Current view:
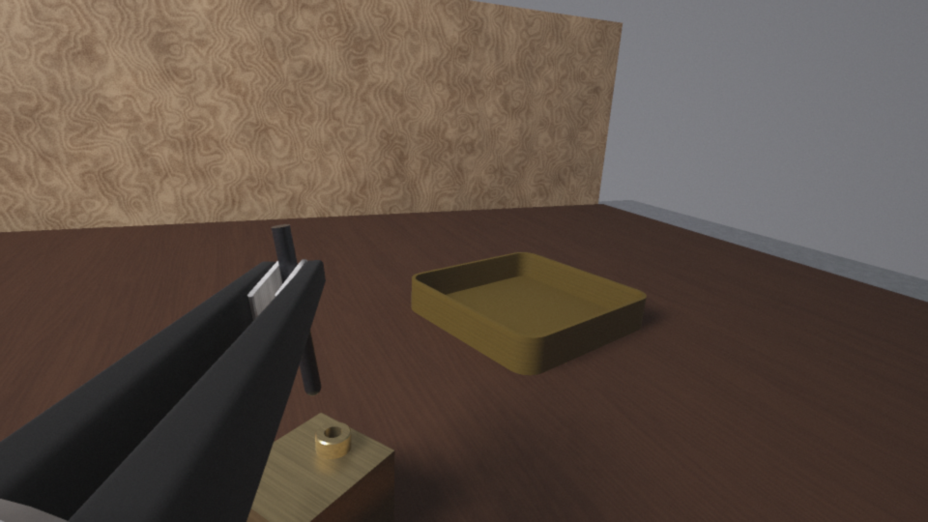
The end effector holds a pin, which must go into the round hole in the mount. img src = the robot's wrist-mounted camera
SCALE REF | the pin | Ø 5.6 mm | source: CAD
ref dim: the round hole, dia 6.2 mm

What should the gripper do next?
Swing the pin's tail end 7° right and 6° towards the camera, pivoting on its lower end. Shift the pin 5.7 mm right and 1.9 mm towards the camera. Then guide it straight in.
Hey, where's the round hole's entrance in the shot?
[333, 432]
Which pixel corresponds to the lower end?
[314, 394]
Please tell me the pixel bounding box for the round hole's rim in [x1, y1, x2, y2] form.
[324, 426, 342, 437]
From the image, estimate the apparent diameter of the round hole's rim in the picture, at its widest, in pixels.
19
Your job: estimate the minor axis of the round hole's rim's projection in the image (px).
11
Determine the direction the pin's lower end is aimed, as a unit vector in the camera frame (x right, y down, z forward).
[0.10, 0.96, 0.25]
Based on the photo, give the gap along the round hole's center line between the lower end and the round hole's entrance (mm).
14.6
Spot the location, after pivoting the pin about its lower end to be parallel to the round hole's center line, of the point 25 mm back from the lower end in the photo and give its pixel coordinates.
[310, 327]
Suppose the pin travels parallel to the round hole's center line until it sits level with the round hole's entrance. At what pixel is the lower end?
[316, 431]
